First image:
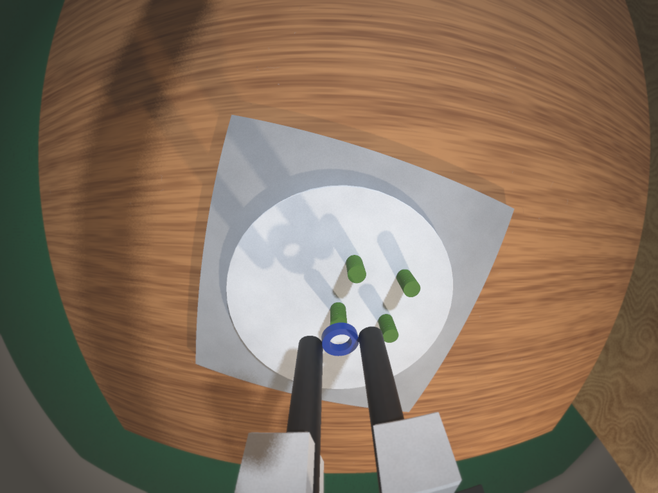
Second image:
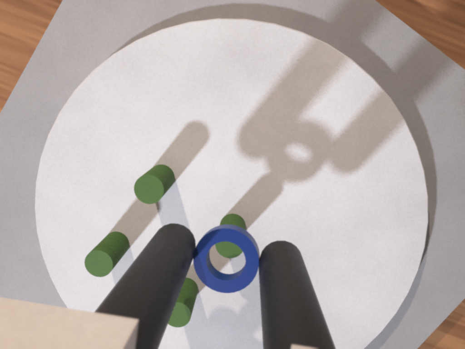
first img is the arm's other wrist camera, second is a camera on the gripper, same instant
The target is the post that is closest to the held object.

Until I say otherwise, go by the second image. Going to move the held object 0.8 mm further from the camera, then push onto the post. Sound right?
Not yet. Swing the held object's rear end 4.9° to the right and 6.2° further from the camera, pivoting on its leading end. Then make that move, and guide it straight on.
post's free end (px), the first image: (338, 324)
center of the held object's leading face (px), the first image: (339, 336)
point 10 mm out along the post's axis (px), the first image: (339, 333)
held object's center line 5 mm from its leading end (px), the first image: (340, 341)
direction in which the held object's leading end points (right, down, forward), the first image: [-0.09, -0.37, 0.92]
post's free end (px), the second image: (229, 244)
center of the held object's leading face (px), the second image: (228, 255)
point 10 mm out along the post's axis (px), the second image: (228, 255)
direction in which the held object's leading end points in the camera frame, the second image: [0.11, -0.09, 0.99]
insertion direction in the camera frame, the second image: [0.04, -0.21, 0.98]
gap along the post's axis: 11.4 mm
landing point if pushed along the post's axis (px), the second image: (230, 242)
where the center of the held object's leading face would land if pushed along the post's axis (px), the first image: (338, 325)

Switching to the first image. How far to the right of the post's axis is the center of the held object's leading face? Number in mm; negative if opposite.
0.1
